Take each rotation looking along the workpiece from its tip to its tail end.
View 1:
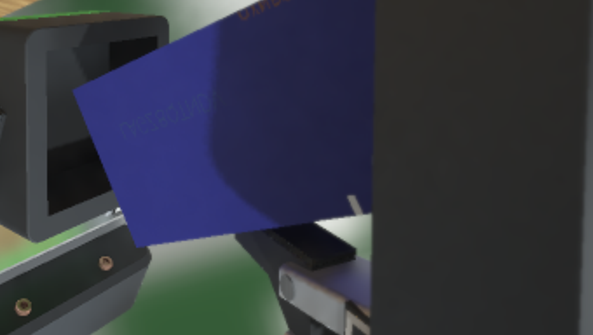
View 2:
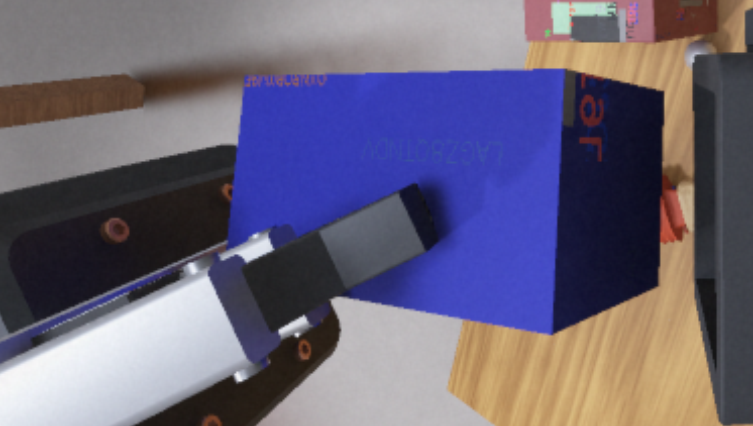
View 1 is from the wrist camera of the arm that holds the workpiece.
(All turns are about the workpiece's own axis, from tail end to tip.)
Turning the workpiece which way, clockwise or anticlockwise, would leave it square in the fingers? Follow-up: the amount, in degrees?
Anticlockwise, 8.4°

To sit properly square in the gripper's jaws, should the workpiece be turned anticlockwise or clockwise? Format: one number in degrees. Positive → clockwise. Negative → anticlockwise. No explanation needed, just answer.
-8.4
